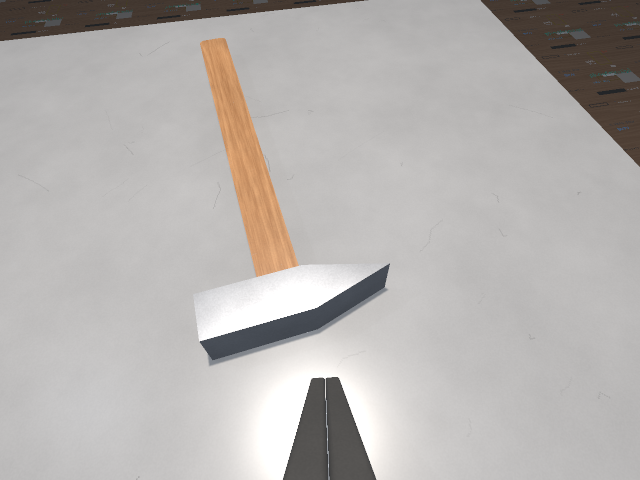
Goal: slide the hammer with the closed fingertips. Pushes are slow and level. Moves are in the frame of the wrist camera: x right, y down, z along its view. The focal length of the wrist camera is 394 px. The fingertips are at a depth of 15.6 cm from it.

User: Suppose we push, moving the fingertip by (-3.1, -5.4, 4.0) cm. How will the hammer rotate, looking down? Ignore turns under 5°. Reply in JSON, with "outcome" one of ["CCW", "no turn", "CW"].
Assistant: {"outcome": "no turn"}

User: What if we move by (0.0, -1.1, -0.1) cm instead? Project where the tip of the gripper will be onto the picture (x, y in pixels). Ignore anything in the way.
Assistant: (325, 359)

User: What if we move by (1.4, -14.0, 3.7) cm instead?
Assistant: (353, 73)

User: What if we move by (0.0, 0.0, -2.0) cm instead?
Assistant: (326, 407)

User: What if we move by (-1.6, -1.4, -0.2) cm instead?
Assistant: (284, 351)
